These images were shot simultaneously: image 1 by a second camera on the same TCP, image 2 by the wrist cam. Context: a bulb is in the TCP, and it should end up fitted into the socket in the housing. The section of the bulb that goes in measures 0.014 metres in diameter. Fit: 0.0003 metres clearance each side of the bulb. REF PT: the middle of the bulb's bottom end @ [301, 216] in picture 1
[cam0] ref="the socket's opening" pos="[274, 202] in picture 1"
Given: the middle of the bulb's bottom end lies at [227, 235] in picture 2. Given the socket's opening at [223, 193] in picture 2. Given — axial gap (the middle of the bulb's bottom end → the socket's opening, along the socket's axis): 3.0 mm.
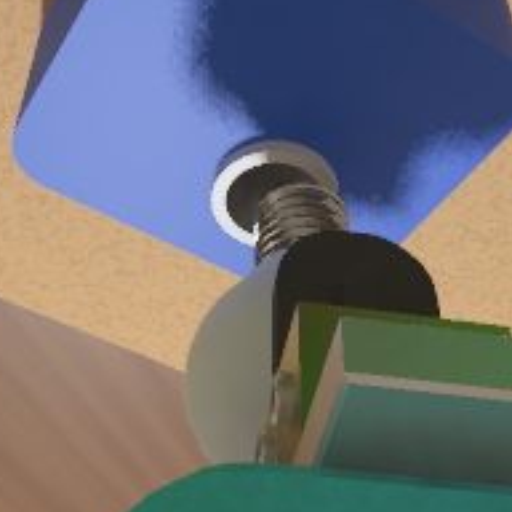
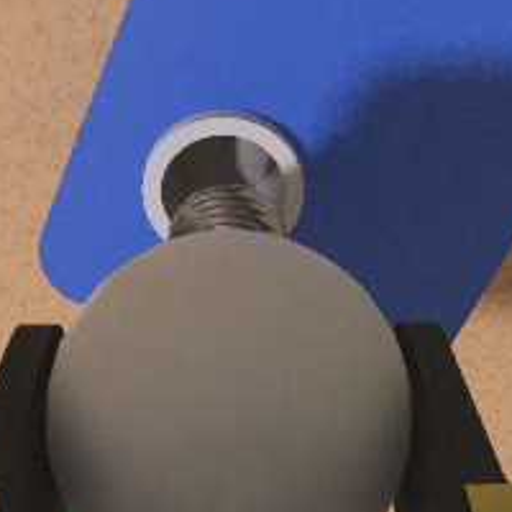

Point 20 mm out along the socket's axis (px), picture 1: [275, 299]
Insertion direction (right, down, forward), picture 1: [0.01, -0.75, 0.66]
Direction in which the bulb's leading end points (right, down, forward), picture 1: [0.01, -0.74, 0.67]
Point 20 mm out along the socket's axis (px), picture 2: [222, 281]
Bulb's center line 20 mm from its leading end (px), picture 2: [228, 332]
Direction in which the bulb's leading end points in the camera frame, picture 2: [-0.03, -0.44, 0.90]
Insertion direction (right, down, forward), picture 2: [-0.03, -0.44, 0.90]
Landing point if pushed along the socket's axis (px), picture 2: [227, 223]
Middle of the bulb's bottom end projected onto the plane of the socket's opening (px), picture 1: [301, 203]
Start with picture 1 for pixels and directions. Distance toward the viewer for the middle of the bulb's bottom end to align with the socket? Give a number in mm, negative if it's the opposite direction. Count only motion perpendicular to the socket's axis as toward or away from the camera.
0
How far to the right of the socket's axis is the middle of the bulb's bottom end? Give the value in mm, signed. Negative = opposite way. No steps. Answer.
+4
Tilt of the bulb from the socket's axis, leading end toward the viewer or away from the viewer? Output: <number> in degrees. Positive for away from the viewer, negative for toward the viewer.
0
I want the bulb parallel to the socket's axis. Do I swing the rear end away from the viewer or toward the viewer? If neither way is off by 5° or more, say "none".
none
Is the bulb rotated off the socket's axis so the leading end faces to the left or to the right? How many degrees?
0°
